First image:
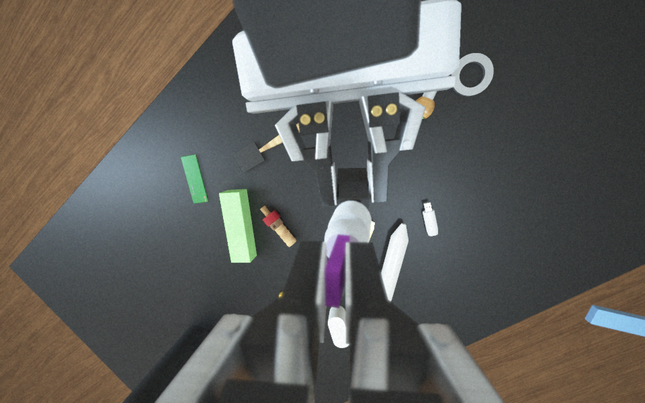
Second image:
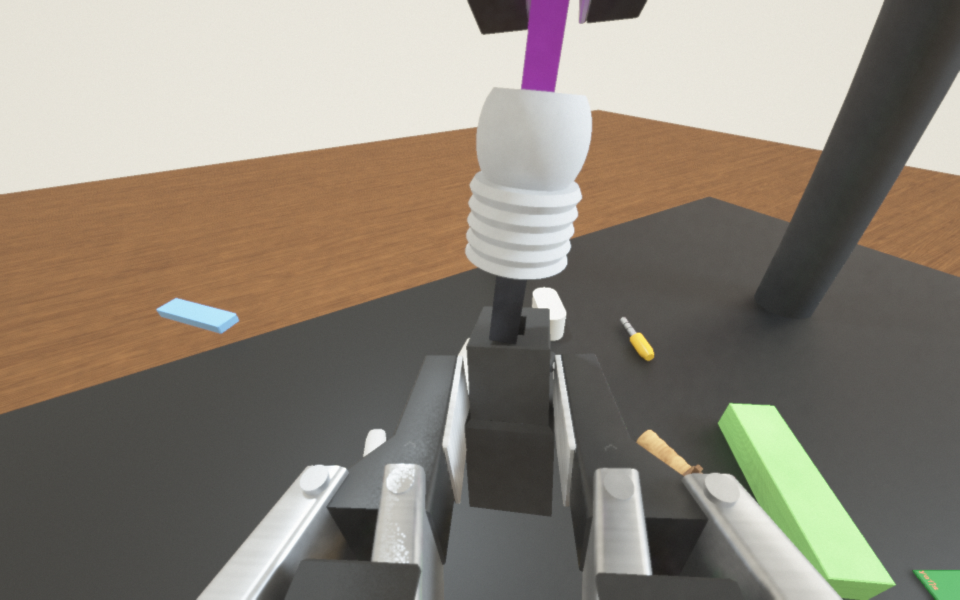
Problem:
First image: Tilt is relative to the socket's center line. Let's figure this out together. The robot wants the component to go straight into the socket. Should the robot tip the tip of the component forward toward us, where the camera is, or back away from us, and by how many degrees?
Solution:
Forward toward us, 9 degrees.
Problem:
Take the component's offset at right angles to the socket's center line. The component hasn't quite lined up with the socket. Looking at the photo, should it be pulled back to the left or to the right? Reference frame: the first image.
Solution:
It should be pulled back to the left.
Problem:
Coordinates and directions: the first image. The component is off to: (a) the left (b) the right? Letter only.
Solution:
b
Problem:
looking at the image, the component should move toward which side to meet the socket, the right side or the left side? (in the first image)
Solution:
the left side
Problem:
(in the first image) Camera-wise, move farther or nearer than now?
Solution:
Farther
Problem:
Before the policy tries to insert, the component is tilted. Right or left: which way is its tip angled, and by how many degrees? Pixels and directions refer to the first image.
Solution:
Right, 8 degrees
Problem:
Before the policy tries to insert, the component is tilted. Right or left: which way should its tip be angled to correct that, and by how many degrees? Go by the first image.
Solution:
Left, 8 degrees
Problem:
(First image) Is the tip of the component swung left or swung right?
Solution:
It's swung right.
